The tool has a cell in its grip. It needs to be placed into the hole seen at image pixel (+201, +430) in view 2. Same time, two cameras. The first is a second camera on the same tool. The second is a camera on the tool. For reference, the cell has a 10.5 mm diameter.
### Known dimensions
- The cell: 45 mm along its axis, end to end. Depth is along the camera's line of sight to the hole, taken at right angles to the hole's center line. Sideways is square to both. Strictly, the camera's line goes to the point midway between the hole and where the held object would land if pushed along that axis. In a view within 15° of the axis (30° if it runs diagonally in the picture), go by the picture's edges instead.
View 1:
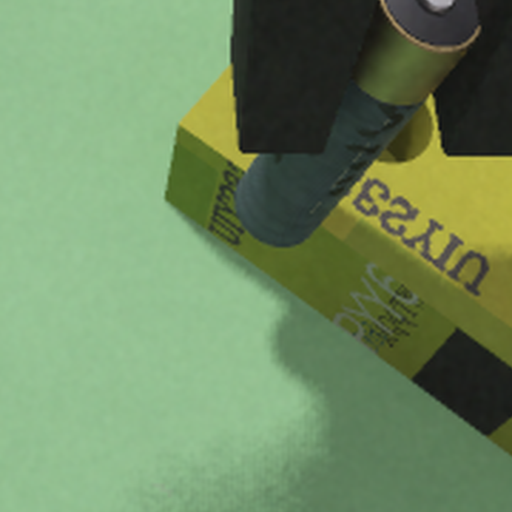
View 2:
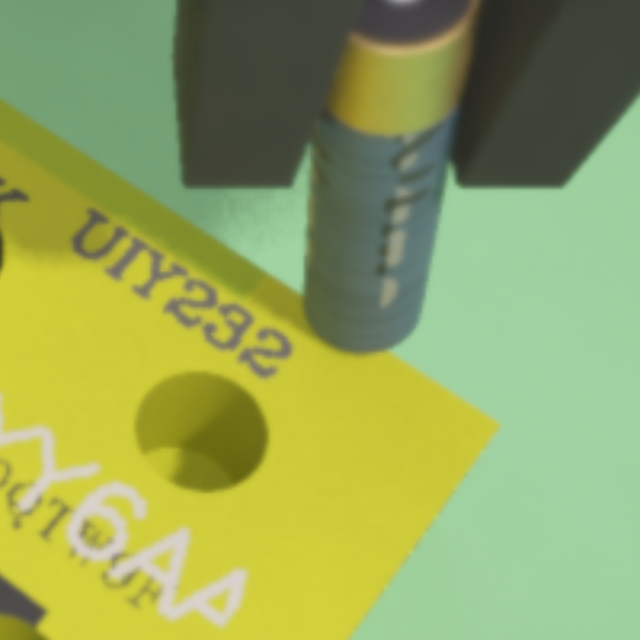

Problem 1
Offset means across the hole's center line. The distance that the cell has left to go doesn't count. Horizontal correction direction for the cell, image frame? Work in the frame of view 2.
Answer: left
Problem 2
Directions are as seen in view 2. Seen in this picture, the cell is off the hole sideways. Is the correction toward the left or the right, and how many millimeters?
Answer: Toward the left, 9 mm
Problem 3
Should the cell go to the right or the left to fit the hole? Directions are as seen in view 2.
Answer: It should go to the left.
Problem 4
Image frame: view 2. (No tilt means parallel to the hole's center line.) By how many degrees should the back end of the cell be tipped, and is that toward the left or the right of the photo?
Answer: 9°, toward the right.
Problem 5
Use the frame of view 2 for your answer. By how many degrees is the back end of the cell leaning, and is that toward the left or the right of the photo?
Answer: 9°, toward the left.
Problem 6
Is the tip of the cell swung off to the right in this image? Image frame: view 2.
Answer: Yes.
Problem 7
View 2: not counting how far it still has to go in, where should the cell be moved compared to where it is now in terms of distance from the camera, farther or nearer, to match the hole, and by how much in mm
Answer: nearer, 17 mm
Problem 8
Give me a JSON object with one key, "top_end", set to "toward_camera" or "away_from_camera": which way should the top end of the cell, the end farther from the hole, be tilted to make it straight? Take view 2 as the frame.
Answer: {"top_end": "away_from_camera"}
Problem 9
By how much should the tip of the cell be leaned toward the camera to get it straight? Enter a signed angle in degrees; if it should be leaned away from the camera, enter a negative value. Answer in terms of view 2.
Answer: 5°
